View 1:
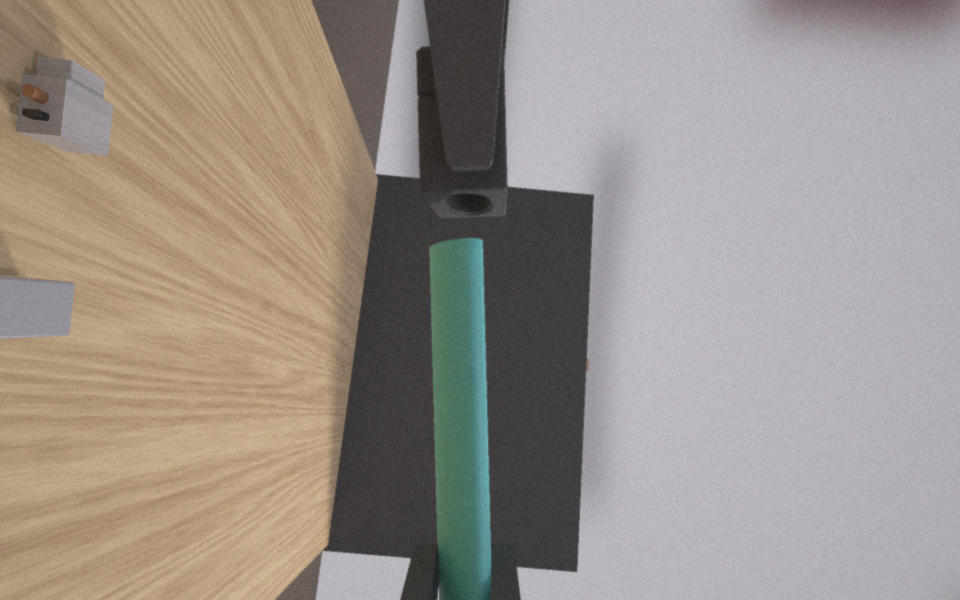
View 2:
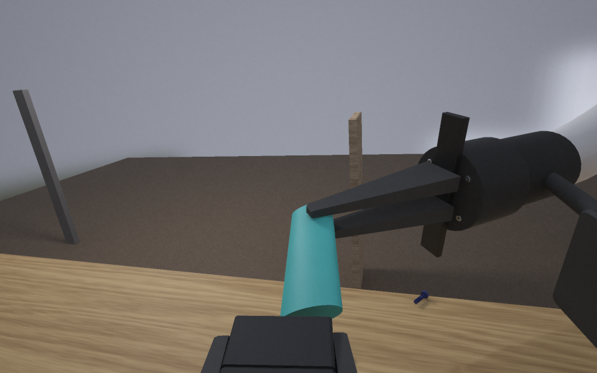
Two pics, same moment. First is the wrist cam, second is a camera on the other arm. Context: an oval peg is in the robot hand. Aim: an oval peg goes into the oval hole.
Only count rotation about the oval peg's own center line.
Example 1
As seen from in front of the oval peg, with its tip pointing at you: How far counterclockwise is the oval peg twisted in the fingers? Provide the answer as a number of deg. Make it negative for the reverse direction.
+19
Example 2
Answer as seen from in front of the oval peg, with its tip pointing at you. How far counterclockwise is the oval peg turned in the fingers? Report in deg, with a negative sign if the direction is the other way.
+19
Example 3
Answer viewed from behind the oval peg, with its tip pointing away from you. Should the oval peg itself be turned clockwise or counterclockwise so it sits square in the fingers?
counterclockwise
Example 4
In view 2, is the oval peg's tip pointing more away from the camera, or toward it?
toward
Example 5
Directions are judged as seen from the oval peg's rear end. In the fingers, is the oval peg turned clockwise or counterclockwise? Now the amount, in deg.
19 degrees clockwise
